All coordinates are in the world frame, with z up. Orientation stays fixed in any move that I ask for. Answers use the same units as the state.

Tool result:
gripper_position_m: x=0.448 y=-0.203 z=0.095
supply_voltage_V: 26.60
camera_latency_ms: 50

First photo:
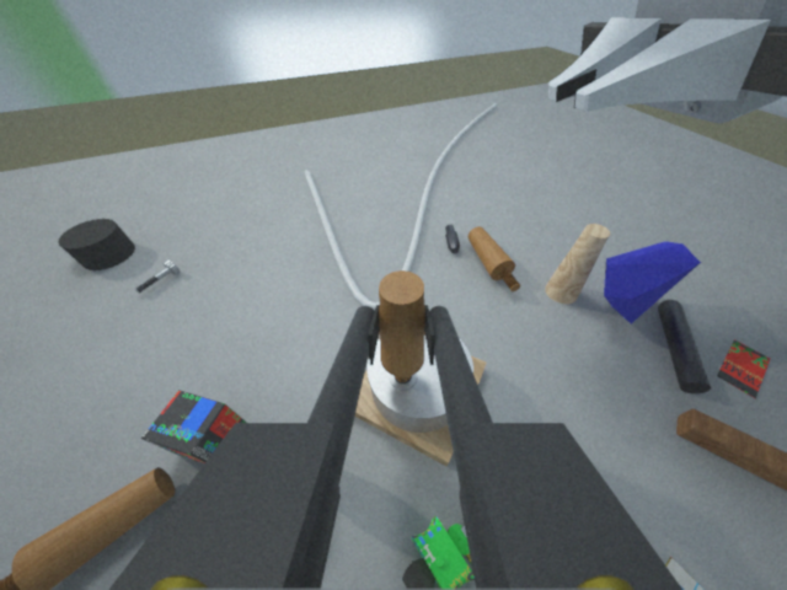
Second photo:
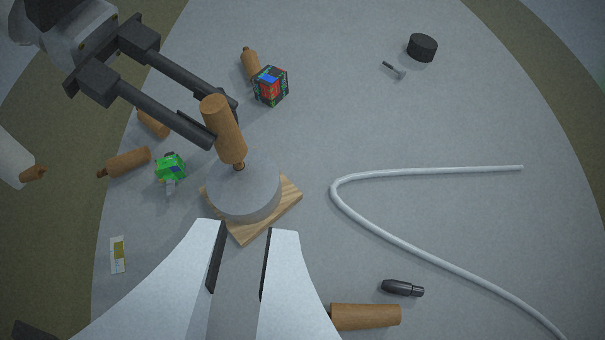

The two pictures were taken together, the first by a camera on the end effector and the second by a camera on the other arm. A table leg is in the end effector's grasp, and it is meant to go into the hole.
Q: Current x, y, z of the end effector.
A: x=0.448 y=-0.203 z=0.095
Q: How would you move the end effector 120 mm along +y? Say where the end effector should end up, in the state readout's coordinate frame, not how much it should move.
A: x=0.448 y=-0.083 z=0.095
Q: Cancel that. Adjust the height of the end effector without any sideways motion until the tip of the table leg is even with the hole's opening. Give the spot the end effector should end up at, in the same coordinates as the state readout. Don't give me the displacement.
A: x=0.448 y=-0.203 z=0.095
